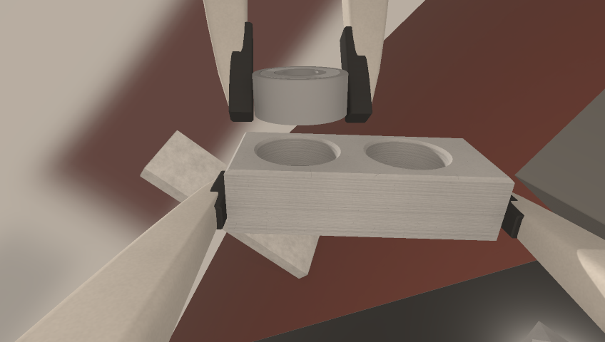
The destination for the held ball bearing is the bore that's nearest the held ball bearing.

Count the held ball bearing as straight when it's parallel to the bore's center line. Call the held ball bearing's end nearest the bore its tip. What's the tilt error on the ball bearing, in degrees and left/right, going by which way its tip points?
2° right

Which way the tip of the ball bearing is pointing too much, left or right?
It points too much to the right.

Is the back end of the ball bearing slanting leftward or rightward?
It slants leftward.

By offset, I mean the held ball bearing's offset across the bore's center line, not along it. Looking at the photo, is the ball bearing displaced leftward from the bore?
No

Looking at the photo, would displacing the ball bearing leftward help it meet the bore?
Yes

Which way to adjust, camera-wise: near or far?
Far.

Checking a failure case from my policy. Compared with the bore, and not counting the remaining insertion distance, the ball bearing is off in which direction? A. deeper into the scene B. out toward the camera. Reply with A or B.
B

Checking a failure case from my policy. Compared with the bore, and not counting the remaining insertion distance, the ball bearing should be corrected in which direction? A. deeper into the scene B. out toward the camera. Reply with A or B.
A
